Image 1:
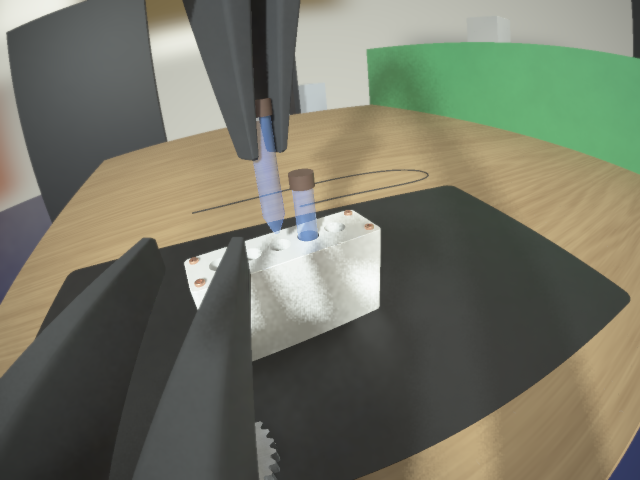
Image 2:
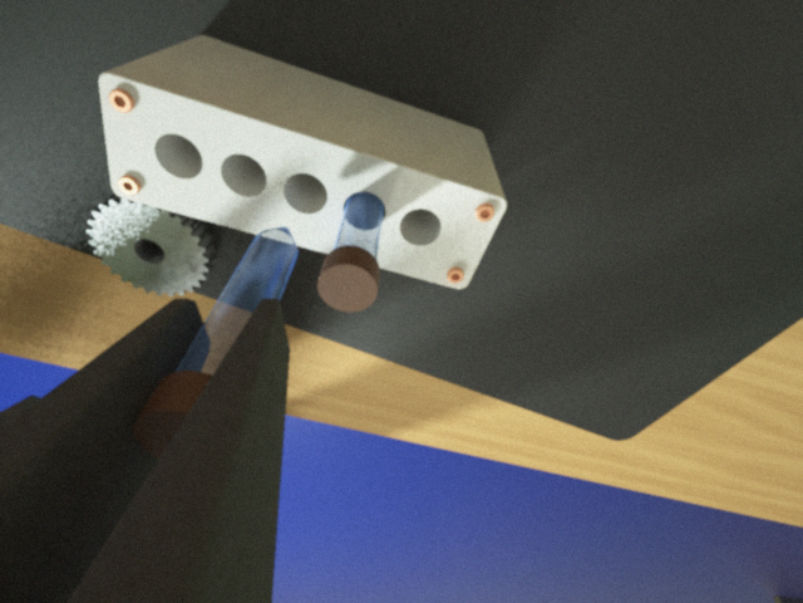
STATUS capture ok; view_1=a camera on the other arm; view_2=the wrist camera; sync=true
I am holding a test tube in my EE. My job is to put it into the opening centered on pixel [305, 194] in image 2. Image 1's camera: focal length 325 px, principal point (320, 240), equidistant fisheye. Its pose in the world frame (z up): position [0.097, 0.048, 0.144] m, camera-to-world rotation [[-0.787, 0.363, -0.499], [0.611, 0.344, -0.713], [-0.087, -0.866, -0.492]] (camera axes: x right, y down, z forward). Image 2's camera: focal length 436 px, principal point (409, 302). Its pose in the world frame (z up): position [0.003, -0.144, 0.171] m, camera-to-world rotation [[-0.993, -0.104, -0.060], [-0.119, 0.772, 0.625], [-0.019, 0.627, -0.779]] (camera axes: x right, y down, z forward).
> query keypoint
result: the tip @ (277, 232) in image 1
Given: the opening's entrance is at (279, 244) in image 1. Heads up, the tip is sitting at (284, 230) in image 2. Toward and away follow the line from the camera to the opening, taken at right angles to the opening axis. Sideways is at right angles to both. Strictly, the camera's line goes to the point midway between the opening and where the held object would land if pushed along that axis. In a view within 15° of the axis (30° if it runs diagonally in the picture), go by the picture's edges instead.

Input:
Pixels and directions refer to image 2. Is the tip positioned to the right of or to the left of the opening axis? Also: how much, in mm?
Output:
0.8 mm left
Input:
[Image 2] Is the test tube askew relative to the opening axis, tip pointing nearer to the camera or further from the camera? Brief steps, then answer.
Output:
If it were straight, the test tube would be seen about 34° from end-on
It's seen about 31° from end-on
Its tail end leans 34 - 31 = 3° nearer to the camera, so its tip points further from the camera
Final answer: Further
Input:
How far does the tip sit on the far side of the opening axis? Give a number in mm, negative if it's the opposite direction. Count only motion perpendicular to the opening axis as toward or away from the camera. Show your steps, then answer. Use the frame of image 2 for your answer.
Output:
Image 2: tip at (284, 230), opening at (305, 194)
Image 1: tip at (277, 232), opening at (279, 244)
Let g be the gap along the axis, d the offset away from image 2's camera, and s the offset to the right in image 2
s ≈ -0.8 mm
In image 2 it looks 11.1 mm out along the axis: 0.48 g + 0.88 d + 0.01 s = 11.1
In image 1 it looks 6.2 mm out along the axis: 0.87 g - 0.49 d + 0.02 s = 6.2
Solving: g = 10.9 mm, d = 6.7 mm
Final answer: 6.7
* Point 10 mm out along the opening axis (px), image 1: (277, 228)
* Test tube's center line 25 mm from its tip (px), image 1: (268, 185)
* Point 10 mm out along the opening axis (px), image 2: (297, 210)
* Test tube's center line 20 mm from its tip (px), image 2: (264, 271)
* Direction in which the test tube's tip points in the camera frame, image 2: [0.00, -0.60, 0.80]
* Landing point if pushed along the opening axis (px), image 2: (294, 211)
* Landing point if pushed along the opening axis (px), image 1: (280, 251)
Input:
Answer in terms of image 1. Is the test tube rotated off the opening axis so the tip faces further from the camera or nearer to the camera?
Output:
Nearer
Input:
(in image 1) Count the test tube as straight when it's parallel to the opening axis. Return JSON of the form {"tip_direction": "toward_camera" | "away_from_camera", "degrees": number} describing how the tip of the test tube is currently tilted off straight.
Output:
{"tip_direction": "toward_camera", "degrees": 3}
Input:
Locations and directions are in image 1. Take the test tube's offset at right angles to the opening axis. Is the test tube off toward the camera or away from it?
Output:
toward
